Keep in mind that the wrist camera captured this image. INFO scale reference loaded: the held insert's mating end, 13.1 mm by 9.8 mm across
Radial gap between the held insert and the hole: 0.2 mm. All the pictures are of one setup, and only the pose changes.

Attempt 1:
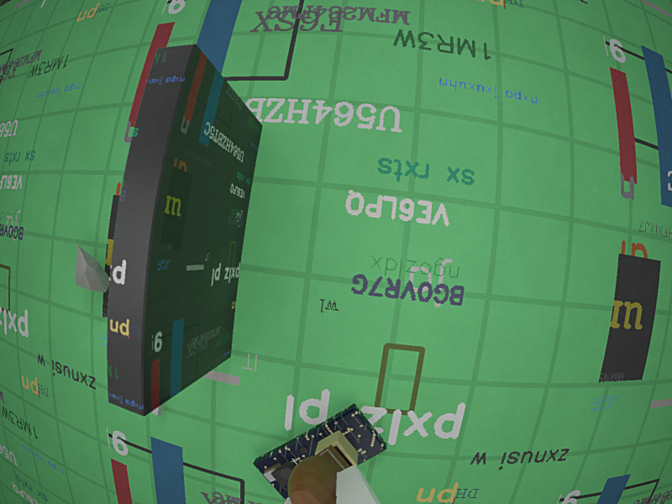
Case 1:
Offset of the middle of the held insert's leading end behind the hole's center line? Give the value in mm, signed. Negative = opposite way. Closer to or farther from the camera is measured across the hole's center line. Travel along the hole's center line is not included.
-2
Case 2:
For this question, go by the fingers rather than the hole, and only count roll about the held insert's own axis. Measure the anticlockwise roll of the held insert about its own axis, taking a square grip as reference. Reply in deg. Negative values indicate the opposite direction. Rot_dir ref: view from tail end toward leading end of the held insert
+5
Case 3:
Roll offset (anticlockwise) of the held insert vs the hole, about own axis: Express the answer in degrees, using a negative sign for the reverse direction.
+5
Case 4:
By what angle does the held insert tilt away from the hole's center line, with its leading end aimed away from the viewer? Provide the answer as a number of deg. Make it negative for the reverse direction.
+8
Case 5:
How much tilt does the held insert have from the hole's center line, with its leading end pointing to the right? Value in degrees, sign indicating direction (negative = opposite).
+7
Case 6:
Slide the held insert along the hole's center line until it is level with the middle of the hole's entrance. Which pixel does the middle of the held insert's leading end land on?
(332, 457)
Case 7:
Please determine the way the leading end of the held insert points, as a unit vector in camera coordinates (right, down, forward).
[0.19, 0.18, 0.96]

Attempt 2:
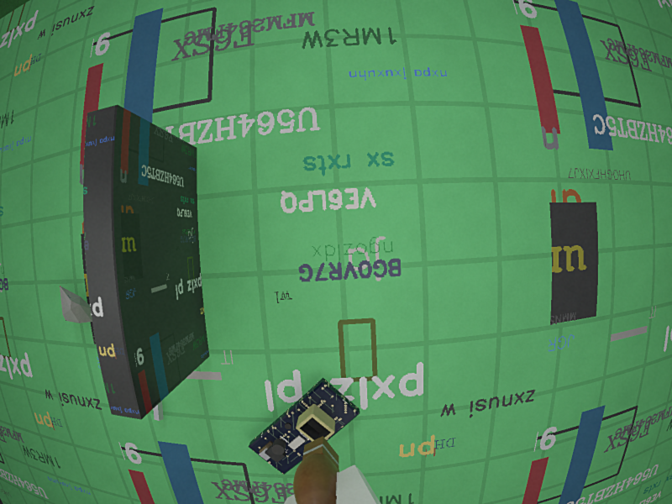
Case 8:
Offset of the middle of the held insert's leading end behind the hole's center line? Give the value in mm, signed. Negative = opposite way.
-7
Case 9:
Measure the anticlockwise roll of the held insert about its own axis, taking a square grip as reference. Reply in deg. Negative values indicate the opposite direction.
-4
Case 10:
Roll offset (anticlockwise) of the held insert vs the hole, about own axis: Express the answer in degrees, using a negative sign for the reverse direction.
-14
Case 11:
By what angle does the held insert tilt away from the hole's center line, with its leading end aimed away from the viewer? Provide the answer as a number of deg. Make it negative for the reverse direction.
+1
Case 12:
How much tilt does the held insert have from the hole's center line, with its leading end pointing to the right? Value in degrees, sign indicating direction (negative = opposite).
-2
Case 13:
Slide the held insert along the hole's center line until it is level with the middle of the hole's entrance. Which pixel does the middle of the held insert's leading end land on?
(325, 420)
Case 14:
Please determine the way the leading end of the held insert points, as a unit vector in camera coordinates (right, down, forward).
[-0.01, -0.05, 1.00]

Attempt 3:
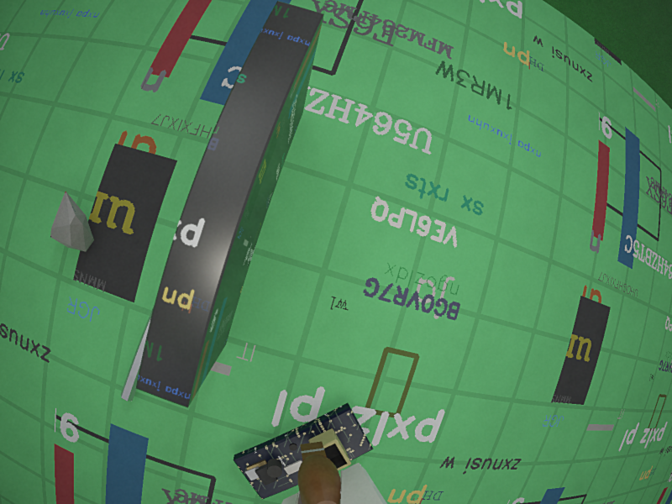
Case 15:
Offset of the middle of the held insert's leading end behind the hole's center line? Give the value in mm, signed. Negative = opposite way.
-6
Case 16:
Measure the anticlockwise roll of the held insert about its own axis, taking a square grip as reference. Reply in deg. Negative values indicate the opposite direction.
-31
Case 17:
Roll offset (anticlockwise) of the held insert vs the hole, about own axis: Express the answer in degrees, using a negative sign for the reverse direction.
-20
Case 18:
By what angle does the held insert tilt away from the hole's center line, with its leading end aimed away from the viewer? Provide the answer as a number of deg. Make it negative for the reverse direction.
0
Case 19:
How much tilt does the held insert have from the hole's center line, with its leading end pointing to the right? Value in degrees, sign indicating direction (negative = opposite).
0
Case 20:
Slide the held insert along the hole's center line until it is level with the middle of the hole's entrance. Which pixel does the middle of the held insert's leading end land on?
(312, 452)
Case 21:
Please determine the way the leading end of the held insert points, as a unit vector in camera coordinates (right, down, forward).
[-0.16, 0.03, 0.99]

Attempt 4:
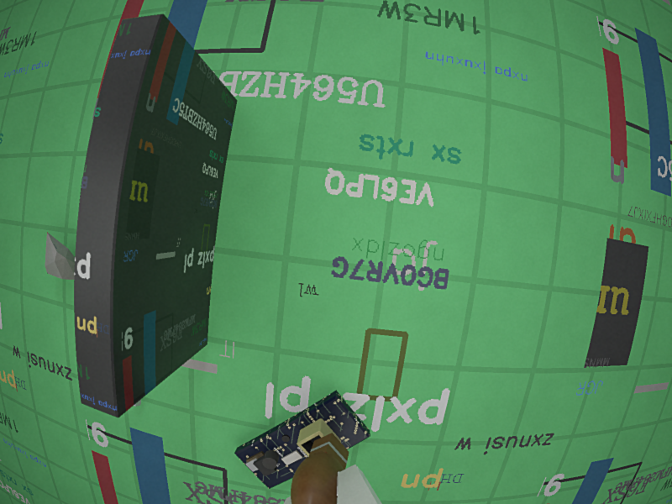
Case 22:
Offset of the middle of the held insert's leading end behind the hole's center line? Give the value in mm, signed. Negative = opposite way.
-4
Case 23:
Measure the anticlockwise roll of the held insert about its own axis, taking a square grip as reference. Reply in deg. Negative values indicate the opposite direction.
0
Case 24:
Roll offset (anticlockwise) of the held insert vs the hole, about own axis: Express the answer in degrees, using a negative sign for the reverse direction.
0
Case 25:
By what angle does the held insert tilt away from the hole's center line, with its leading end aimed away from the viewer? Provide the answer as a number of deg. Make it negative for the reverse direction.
-6
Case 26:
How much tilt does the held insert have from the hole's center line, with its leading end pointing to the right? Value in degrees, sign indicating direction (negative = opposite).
+7
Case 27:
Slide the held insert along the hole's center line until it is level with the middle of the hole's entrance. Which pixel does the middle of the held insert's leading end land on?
(332, 444)
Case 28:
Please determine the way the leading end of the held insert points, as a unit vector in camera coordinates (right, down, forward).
[0.16, -0.14, 0.98]

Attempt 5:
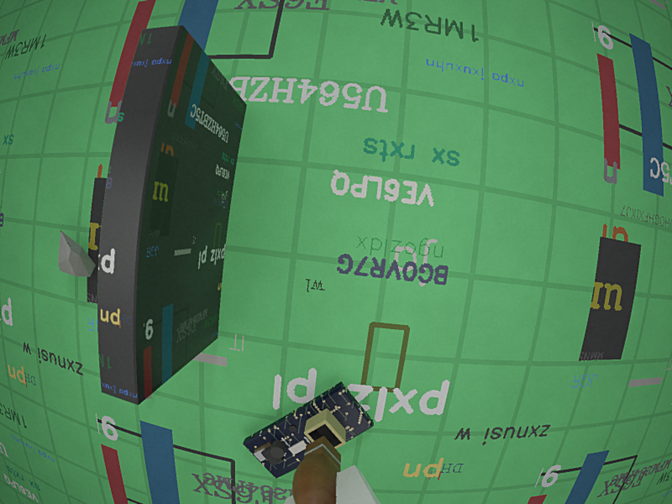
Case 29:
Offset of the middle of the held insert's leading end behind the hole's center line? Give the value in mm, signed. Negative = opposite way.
0
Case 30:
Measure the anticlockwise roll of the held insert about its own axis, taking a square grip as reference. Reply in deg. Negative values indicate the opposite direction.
0
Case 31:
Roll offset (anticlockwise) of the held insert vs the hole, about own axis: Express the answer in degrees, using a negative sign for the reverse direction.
0
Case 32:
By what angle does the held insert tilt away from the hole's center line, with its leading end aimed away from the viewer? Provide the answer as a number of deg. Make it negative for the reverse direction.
0
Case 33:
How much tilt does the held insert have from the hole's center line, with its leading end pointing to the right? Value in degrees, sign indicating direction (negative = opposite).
0
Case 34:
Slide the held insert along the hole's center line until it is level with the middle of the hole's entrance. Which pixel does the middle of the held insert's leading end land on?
(324, 438)
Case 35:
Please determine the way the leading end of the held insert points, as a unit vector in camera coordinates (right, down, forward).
[0.03, -0.06, 1.00]
